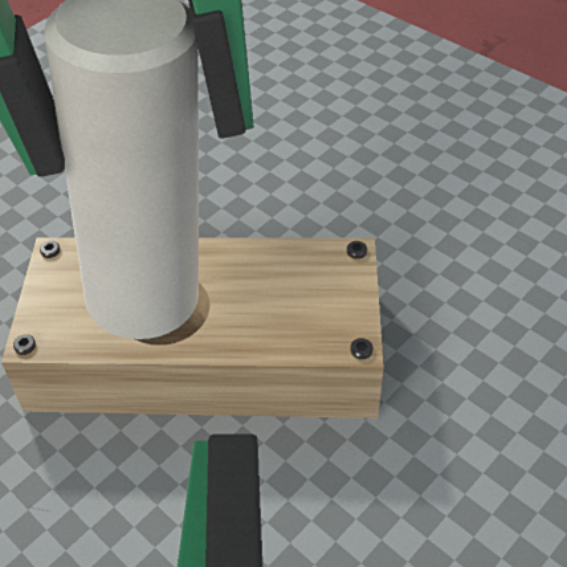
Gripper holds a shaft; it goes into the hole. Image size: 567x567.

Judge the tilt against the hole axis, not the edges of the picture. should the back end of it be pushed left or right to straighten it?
left

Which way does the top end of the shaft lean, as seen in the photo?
Right

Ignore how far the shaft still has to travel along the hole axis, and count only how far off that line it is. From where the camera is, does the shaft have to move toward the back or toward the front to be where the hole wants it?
back

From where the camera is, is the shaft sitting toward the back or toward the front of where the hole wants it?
front

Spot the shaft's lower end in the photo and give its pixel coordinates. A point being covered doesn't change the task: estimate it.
(142, 298)

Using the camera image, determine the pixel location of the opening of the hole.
(163, 307)

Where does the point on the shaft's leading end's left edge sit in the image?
(94, 306)

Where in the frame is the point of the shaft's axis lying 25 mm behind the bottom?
(136, 223)

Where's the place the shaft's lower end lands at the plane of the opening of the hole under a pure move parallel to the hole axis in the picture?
(162, 390)
